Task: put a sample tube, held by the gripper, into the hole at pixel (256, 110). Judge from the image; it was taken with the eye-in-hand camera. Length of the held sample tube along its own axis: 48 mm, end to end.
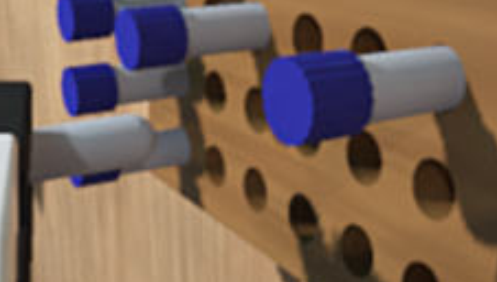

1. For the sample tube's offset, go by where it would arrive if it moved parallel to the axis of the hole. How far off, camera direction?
8 mm too close to the camera.
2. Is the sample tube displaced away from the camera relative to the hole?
No
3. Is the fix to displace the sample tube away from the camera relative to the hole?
Yes
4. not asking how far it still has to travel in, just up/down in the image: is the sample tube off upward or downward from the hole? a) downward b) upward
a
